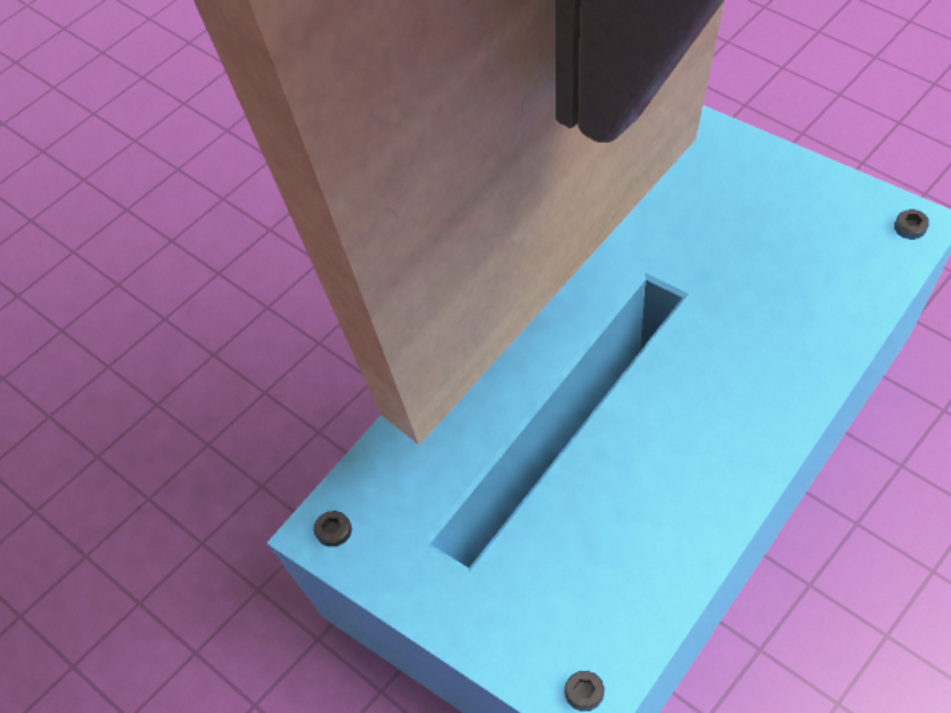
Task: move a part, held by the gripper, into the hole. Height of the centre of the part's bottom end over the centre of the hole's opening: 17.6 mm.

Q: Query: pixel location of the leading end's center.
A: (544, 273)
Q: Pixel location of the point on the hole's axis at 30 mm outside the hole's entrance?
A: (552, 210)
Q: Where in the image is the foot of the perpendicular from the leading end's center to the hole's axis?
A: (557, 308)
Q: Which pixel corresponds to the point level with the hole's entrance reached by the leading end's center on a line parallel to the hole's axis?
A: (551, 379)
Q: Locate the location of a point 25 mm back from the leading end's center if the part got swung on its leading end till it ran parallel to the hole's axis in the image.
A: (527, 35)
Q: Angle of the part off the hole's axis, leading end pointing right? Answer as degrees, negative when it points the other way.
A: -2
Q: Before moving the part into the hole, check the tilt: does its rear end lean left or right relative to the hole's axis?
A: right
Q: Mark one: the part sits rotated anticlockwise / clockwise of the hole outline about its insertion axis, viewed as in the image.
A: clockwise
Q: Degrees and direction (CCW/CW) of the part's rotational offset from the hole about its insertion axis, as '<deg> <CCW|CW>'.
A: 5 CW
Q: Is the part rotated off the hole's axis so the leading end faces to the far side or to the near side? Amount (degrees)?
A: far side, 10°
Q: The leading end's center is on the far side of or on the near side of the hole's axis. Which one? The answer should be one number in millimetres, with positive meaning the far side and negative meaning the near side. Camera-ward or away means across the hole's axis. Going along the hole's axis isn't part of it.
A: 4.7
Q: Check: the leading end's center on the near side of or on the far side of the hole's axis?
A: far side
